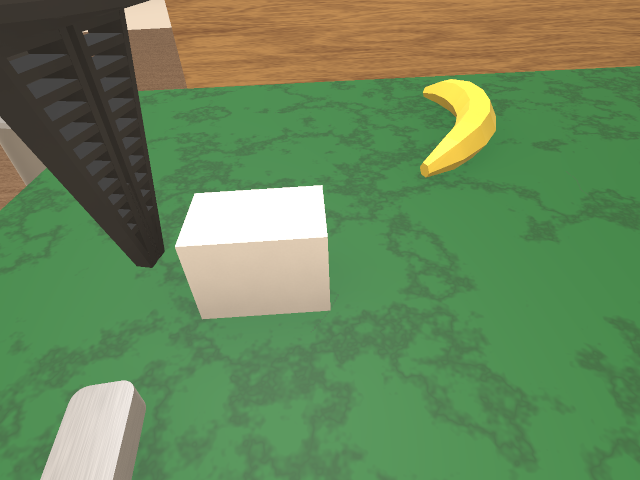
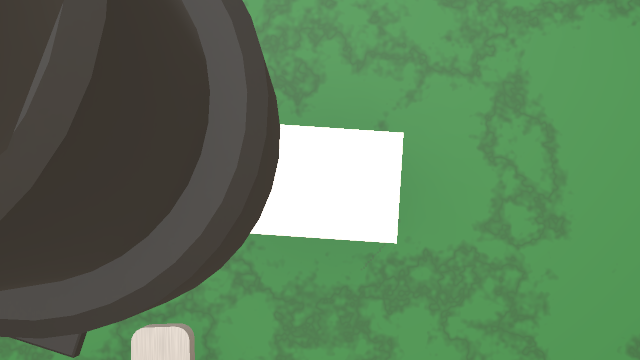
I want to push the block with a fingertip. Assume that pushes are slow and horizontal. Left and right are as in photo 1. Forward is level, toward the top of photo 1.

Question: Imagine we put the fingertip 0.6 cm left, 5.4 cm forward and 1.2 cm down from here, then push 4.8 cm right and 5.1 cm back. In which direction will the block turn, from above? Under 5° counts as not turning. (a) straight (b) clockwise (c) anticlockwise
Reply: c
